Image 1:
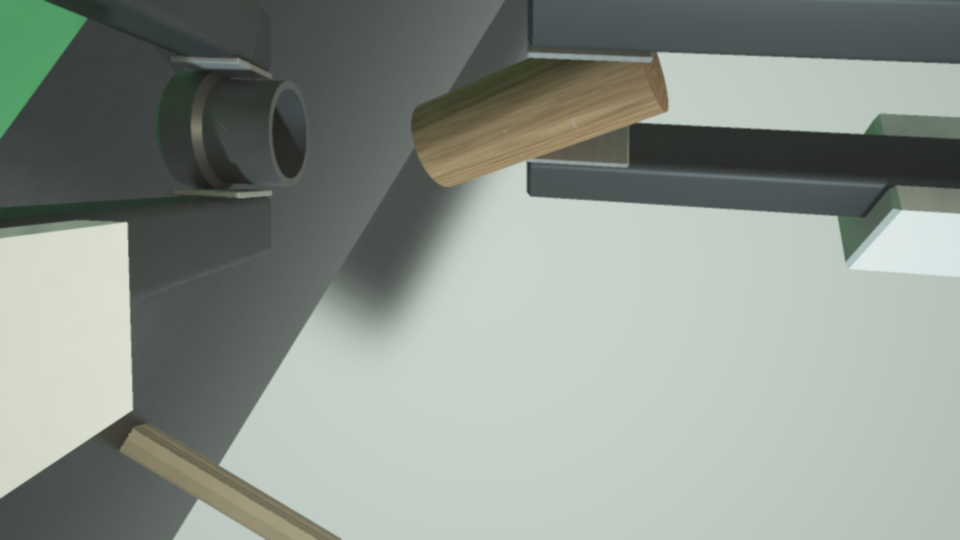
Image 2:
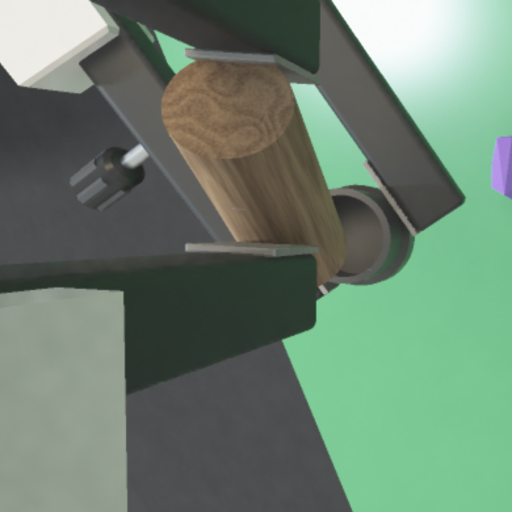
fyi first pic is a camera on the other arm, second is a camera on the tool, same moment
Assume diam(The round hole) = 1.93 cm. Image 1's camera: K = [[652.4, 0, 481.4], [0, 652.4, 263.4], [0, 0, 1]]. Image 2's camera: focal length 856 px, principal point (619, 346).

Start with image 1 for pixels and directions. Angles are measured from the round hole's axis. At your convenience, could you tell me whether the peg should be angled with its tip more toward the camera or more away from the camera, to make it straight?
Toward
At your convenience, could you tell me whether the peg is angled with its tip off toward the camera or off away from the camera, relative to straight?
Away
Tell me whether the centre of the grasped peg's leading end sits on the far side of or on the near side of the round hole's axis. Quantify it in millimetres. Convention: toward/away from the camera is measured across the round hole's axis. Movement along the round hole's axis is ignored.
1.6 mm to the far side
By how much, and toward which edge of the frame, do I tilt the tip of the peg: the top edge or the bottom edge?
20.1° toward the top edge
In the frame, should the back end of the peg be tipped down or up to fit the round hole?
down
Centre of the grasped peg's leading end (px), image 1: (437, 145)
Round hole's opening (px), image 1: (290, 134)
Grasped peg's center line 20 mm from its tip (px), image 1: (518, 114)
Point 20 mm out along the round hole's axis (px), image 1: (380, 137)
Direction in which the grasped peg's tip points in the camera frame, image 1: [-0.85, 0.23, 0.47]
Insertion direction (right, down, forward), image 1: [-0.99, -0.05, 0.09]
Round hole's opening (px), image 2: (342, 236)
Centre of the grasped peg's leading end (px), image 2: (298, 248)
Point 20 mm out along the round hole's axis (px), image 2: (316, 237)
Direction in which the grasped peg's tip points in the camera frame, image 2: [-0.13, 0.34, 0.93]
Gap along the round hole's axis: 32.2 mm
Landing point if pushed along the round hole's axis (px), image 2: (342, 245)
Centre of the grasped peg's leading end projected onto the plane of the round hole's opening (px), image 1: (293, 140)
